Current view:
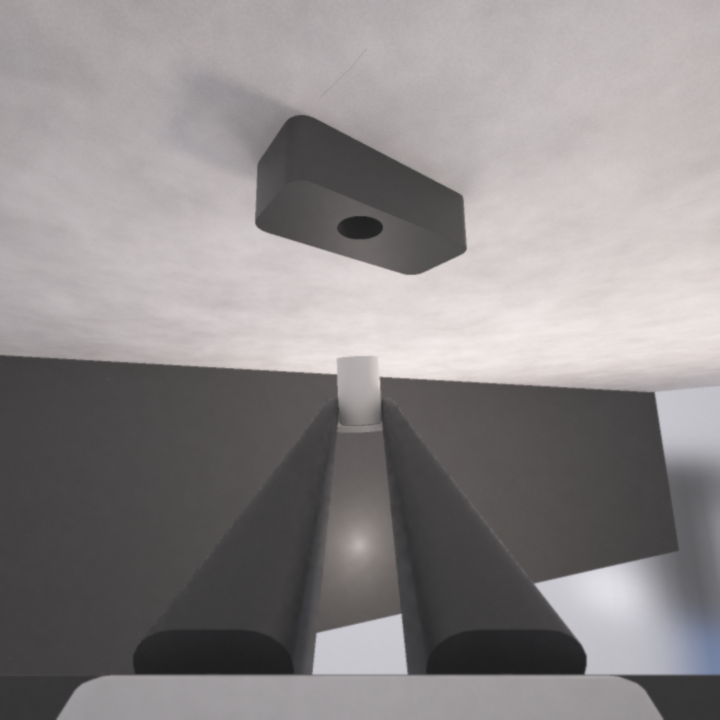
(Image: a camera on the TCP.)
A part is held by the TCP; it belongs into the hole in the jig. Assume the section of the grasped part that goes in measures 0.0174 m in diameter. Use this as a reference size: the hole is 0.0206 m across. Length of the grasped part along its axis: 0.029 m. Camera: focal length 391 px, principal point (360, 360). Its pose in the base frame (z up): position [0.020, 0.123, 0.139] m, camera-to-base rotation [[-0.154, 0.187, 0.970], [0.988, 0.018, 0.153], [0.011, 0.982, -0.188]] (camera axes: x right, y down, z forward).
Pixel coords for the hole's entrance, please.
(360, 228)
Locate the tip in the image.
(357, 357)
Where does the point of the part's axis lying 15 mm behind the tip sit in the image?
(359, 393)
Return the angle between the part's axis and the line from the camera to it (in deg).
87
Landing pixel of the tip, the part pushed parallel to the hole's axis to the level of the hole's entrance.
(356, 227)
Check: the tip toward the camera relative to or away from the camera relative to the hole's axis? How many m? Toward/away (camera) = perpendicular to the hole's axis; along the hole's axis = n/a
0.0012 m toward
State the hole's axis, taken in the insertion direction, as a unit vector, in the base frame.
[0.00, 0.00, -1.00]
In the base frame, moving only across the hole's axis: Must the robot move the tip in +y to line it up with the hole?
Yes
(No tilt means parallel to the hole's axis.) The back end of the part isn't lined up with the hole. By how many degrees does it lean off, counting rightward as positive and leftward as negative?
+2°
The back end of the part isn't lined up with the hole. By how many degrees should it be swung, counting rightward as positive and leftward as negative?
-2°
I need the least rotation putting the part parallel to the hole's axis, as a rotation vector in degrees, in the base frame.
[3, -7, 0]
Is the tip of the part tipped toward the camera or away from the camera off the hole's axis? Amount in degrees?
8° toward
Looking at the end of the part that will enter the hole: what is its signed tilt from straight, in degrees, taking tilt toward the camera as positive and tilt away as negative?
8°
